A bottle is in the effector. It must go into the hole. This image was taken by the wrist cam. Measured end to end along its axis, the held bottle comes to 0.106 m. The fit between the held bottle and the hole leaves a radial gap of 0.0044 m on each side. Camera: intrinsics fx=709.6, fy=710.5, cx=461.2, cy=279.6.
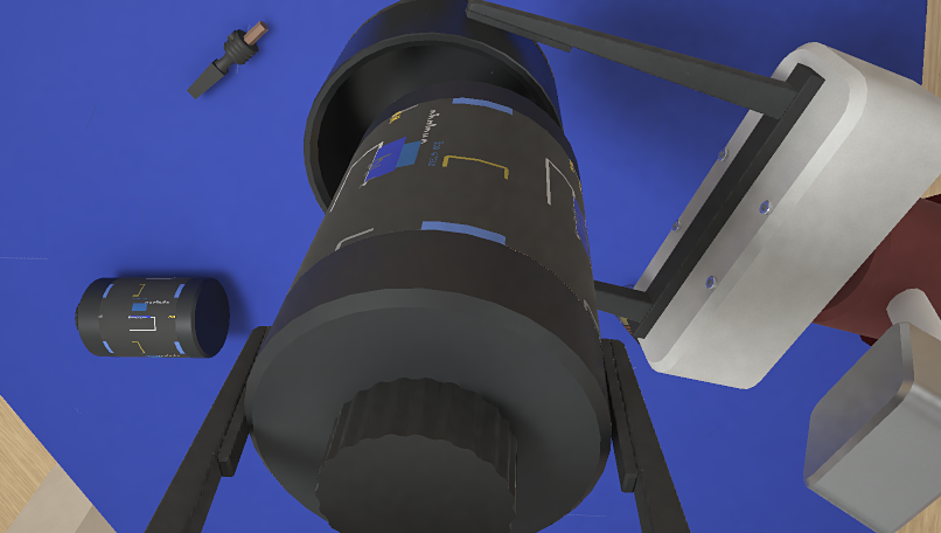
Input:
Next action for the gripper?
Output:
Shift the bottle 9.9 mm left and 3.9 mm to the far side. Then slide it straight in.

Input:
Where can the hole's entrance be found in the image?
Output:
(434, 166)

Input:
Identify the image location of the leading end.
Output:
(465, 189)

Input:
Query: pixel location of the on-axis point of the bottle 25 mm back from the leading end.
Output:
(458, 235)

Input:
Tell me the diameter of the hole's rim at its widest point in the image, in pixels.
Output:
238 px

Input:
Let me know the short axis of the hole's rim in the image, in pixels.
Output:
214 px

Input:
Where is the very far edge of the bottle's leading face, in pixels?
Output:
(453, 275)

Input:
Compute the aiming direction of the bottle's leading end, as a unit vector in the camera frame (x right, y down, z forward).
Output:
[0.08, -0.57, 0.82]

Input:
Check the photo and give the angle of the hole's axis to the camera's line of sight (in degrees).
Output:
27 degrees

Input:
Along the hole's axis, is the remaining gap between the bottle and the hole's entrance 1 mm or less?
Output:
No

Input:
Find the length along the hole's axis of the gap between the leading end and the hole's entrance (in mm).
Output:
18.8 mm

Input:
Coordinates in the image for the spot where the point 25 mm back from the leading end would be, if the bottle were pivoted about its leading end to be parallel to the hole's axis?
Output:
(461, 237)

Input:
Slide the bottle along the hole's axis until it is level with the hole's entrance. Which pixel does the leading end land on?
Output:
(468, 159)

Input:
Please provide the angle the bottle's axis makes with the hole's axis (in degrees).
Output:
2 degrees
